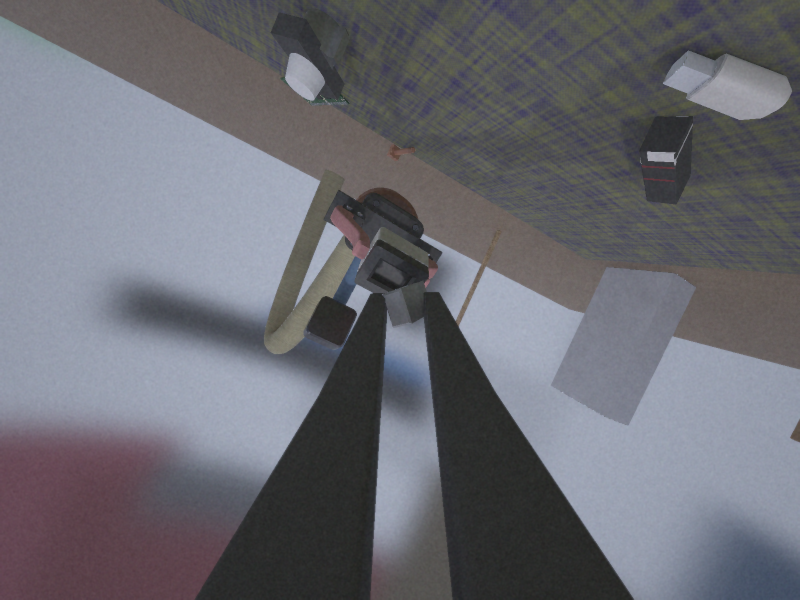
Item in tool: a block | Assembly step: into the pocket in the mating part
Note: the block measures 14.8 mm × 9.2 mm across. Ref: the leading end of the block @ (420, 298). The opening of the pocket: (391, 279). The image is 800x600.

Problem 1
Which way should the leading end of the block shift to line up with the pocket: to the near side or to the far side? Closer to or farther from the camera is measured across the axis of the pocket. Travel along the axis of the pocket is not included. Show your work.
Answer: Leading end at (420, 298), pocket at (391, 279)
Gap along the axis ≈ 6.7 mm
Pushed straight in, it lands at (420, 290)
Its miss has a component of 9.4 px to the far side
Scale that way ≈ 1.81 px/mm
Offset = 9.4 / 1.81 = 5.2 mm
So: near side
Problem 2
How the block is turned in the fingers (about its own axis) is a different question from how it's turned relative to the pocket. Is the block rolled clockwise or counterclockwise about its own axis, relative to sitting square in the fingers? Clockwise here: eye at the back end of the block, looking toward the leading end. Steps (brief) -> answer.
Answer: Across its leading end, its midline runs from (415, 284) to (424, 311)
Square in the fingers, that would run from (420, 284) to (420, 311)
So it's rolled about 18° counterclockwise
So: counterclockwise
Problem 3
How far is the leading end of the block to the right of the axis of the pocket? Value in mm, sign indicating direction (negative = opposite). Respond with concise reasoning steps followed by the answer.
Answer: Leading end at (420, 298), pocket at (391, 279)
Gap along the axis ≈ 6.7 mm
Pushed straight in, it lands at (420, 290)
Its miss has a component of 29.8 px right
Scale that way ≈ 2.11 px/mm
Offset = 29.8 / 2.11 = 14.1 mm
So: 14.1
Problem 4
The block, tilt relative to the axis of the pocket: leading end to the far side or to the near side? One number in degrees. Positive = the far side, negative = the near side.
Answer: 19
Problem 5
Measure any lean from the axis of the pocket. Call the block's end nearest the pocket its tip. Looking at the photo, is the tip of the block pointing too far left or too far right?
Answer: It's pointing too far right.
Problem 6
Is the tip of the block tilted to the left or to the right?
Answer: The tip is tilted to the right.
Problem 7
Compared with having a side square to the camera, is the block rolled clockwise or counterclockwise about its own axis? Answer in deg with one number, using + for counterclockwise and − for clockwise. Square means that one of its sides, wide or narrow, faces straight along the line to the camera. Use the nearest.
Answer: -8
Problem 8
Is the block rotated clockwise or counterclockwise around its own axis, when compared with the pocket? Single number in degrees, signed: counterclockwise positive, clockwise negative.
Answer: -33
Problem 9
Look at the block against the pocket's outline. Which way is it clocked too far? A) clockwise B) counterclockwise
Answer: A
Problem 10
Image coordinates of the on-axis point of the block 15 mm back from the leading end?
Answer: (405, 304)
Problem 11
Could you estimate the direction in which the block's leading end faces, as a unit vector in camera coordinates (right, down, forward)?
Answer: [0.46, -0.20, 0.87]
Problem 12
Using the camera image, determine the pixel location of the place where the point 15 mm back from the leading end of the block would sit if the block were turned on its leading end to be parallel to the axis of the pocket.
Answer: (420, 317)
